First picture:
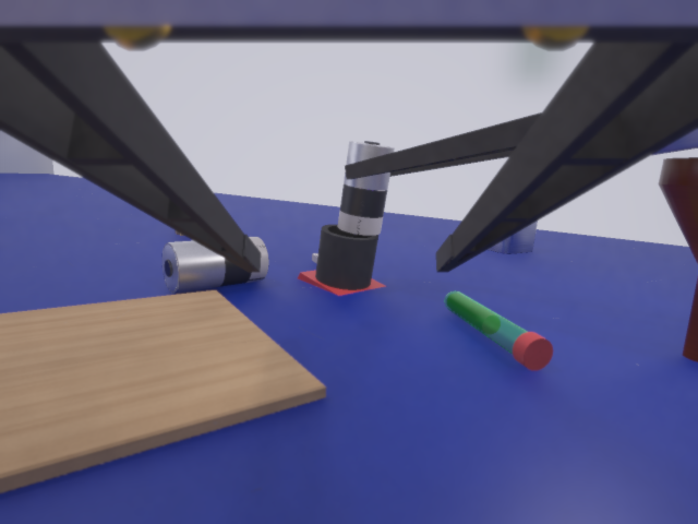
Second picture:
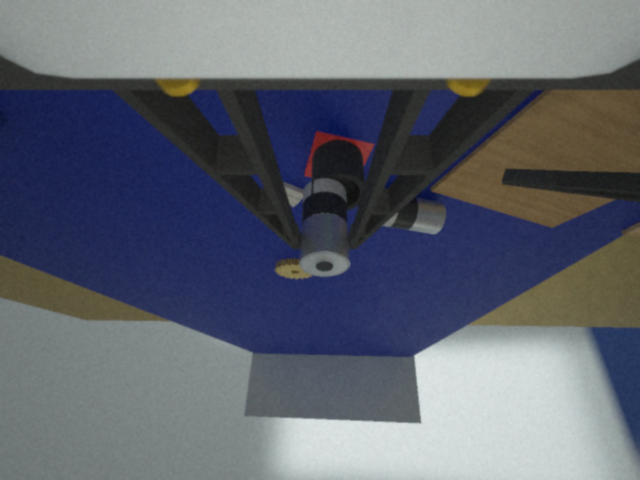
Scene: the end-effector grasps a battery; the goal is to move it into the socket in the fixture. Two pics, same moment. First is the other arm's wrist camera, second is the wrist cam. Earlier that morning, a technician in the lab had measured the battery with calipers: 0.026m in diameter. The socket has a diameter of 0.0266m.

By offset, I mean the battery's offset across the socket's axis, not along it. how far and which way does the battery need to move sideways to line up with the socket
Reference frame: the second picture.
9 mm right
